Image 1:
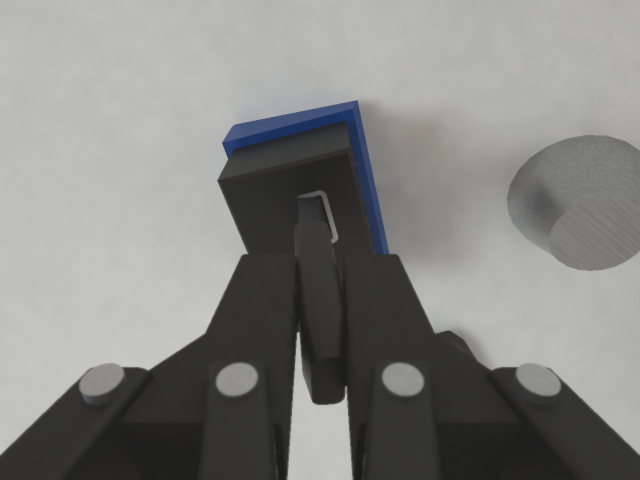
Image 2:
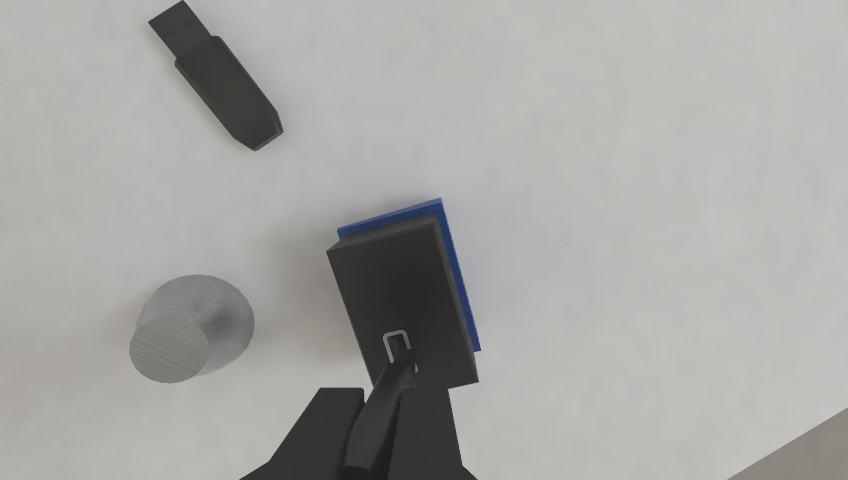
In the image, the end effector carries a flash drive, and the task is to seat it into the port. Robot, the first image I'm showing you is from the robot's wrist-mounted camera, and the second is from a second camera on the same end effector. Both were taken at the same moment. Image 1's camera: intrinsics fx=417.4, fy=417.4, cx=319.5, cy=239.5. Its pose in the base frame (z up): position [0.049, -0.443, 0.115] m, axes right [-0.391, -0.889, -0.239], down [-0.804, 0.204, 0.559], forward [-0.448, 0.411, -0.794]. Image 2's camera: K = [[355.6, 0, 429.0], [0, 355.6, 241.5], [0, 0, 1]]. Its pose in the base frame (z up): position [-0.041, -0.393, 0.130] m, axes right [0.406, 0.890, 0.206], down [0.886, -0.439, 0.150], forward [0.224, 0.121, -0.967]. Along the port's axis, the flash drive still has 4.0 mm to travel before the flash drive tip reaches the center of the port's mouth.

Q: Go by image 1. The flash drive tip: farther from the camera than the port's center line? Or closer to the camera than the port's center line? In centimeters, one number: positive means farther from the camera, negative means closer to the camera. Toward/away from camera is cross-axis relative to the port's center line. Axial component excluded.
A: -0.2

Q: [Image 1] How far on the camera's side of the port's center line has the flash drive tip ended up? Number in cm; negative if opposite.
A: 0.2

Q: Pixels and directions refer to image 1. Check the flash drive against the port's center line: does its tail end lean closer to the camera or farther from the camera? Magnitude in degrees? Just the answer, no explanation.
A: 5 degrees farther

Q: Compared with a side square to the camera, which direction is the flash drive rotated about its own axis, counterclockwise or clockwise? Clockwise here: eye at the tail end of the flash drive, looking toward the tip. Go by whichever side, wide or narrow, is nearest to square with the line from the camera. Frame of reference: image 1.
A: clockwise

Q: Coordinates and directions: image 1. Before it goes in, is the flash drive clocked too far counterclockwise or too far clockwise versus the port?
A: clockwise

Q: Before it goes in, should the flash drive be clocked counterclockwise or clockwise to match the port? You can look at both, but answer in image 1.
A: counterclockwise

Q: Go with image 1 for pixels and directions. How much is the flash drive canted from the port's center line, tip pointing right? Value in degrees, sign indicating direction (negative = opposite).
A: -6

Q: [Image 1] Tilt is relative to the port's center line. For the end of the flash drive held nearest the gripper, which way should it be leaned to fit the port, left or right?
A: left
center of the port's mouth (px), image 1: (317, 219)
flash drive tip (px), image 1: (307, 219)
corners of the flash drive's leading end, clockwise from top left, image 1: (296, 197), (316, 196), (316, 239), (298, 240)
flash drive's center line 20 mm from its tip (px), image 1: (314, 276)
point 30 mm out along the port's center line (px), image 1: (317, 299)
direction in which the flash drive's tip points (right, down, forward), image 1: [-0.10, -0.59, 0.80]
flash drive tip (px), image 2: (407, 368)
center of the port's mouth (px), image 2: (400, 353)
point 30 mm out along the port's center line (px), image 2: (384, 428)
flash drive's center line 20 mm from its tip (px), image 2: (390, 411)
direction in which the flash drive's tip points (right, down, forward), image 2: [0.13, -0.14, 0.98]
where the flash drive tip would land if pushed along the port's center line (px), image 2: (409, 360)
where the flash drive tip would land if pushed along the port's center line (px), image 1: (307, 211)
